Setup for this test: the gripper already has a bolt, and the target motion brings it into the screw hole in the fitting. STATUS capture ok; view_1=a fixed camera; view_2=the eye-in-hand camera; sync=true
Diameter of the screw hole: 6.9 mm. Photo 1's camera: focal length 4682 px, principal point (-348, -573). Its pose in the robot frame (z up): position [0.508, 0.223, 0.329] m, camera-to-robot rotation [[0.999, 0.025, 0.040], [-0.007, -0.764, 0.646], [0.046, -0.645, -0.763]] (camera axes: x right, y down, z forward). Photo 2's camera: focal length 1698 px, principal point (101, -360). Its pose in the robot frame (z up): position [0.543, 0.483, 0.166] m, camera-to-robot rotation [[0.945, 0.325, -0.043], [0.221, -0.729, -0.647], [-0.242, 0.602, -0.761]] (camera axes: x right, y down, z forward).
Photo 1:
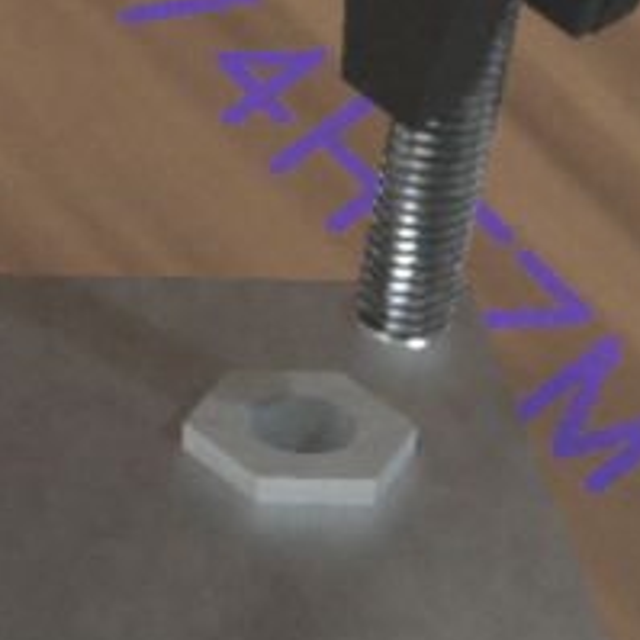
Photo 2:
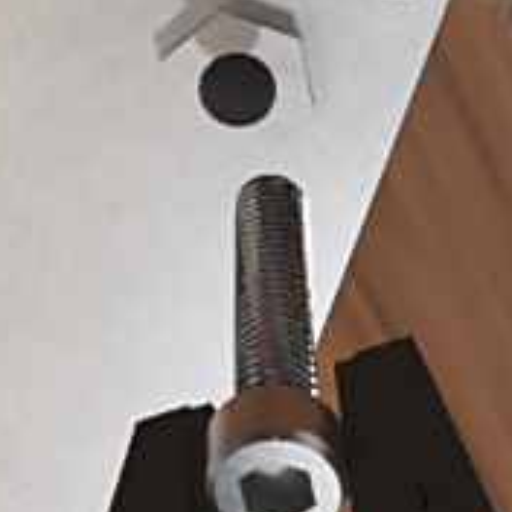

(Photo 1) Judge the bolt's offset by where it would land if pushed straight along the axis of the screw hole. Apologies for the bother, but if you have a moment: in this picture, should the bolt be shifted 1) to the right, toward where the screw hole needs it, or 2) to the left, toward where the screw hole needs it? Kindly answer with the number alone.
2
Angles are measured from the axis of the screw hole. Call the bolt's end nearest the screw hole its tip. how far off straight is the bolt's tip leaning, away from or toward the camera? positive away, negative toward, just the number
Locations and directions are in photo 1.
+6.8°
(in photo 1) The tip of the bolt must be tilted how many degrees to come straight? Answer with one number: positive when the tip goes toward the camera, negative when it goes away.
+6.8°
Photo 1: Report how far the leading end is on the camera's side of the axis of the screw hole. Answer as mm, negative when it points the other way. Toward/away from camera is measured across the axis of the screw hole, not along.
3
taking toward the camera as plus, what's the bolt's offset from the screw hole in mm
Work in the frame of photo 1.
+3 mm
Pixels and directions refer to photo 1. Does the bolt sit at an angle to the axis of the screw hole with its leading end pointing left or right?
left
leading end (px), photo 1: (401, 319)
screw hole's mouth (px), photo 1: (300, 423)
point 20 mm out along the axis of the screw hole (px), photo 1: (328, 131)
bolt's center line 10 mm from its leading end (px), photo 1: (430, 182)
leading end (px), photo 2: (271, 202)
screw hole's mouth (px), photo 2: (237, 89)
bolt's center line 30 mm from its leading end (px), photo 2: (277, 481)
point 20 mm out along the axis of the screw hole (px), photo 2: (233, 197)
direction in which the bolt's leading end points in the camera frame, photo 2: [0.08, -0.29, 0.95]
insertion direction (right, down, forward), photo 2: [0.10, -0.15, 0.98]
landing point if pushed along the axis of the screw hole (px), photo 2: (270, 150)
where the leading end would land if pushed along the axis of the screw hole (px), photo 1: (386, 462)
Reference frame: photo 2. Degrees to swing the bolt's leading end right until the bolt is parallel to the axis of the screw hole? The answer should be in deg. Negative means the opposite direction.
0.8
